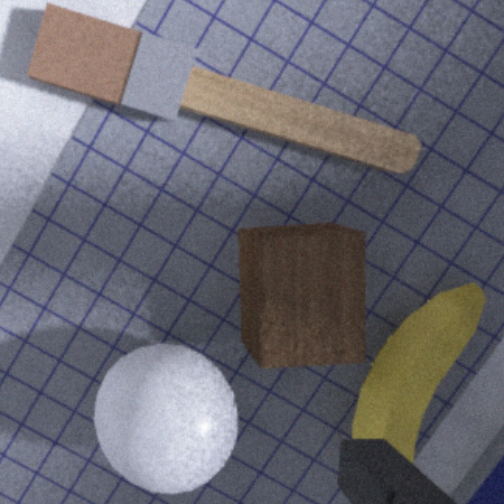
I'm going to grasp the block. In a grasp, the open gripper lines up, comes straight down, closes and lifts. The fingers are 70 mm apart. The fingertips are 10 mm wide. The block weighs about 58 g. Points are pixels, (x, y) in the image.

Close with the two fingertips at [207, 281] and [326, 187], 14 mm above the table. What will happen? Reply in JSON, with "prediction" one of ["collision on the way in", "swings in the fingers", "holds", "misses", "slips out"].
{"prediction": "slips out"}
